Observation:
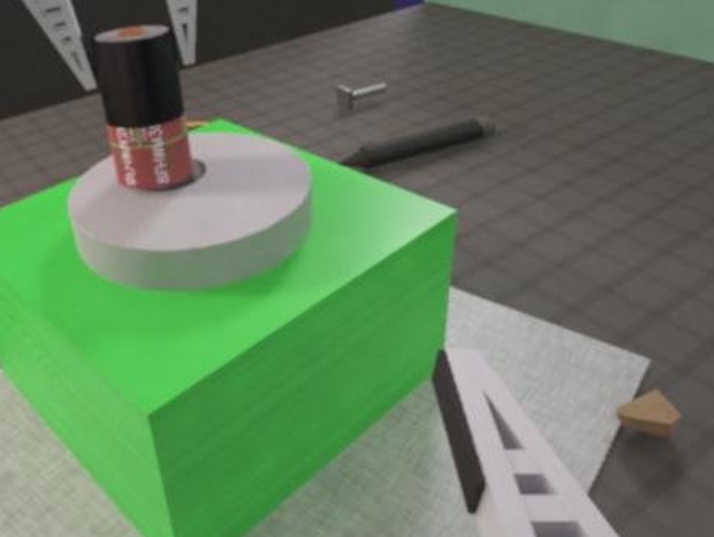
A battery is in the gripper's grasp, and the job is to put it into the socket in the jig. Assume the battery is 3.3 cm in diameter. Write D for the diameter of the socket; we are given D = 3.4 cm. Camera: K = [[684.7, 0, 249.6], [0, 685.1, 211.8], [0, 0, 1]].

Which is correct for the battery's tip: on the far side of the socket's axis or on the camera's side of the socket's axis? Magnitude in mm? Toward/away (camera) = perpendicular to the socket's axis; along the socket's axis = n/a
camera's side, 3.3 mm
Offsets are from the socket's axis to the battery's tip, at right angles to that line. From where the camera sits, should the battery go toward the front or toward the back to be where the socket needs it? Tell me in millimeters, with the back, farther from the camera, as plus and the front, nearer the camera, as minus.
+3.3 mm
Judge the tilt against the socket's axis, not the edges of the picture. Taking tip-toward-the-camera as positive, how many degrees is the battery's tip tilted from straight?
6 degrees
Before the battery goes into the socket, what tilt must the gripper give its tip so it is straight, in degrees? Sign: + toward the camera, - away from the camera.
-6°
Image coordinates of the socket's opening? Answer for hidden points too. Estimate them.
(168, 172)
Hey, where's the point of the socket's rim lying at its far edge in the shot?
(165, 156)
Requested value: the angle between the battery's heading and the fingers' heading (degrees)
9°
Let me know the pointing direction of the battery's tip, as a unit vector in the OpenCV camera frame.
[0.10, 0.90, 0.42]
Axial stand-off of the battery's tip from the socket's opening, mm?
1.6 mm
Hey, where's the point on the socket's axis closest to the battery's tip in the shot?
(167, 169)
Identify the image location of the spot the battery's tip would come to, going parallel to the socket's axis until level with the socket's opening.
(156, 178)
